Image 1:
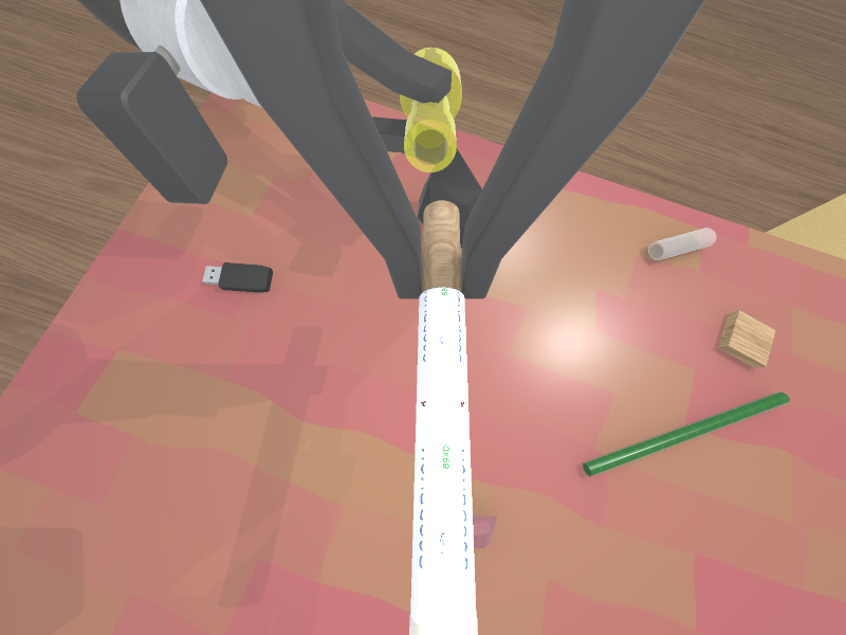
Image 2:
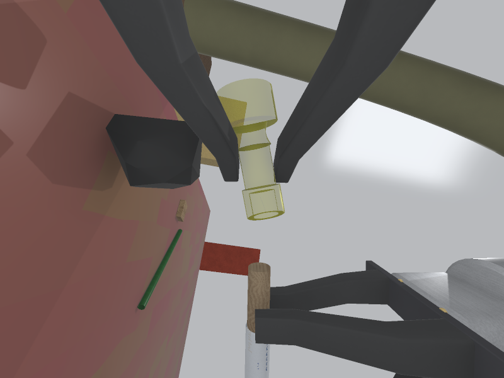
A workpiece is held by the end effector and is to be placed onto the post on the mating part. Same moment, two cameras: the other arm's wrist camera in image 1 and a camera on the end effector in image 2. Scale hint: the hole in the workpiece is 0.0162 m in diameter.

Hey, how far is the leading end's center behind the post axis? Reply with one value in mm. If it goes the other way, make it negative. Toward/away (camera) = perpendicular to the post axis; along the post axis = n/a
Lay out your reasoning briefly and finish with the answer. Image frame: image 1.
Image 1: leading end at (430, 148), post at (441, 213)
Image 2: leading end at (265, 215), post at (259, 267)
Let g be the gap along the axis, d the offset away from image 1's camera, and s the offset to the right in image 1
s ≈ -5.1 mm
In image 1 it looks 28.9 mm out along the axis: 0.74 g - 0.67 d - 0.02 s = 28.9
In image 2 it looks 3.4 mm across the axis (right is positive): -1.0 d - 0.05 s = 3.4
Solving: g = 36.1 mm, d = -3.1 mm
So: -3.1
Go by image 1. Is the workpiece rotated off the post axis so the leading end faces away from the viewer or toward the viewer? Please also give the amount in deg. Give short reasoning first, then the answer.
Leading end at (430, 148)
30 mm back along its center line: (430, 118)
If it were straight, that would be at (430, 106)
The difference has a component of 11.8 px away from the viewer
At about 1.93 px/mm, that's 11.8 / 1.93 = 6.1 mm
Its back end leans asin(6.1 / 30) = 12° that way, so its leading end points toward the viewer
So: Toward, 12°
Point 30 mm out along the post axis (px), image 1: (441, 163)
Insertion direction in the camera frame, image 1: [-0.02, 0.91, -0.42]
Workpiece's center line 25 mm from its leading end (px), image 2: (258, 176)
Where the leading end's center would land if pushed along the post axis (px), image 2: (264, 270)
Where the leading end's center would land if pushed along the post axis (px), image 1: (429, 208)
